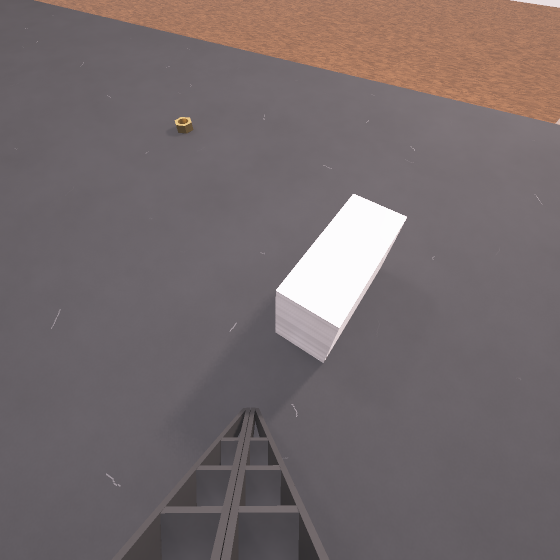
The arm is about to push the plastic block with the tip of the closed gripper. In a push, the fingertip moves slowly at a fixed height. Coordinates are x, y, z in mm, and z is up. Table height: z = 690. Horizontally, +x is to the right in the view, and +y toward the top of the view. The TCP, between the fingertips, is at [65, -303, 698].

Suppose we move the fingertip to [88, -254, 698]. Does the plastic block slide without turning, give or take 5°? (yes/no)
no
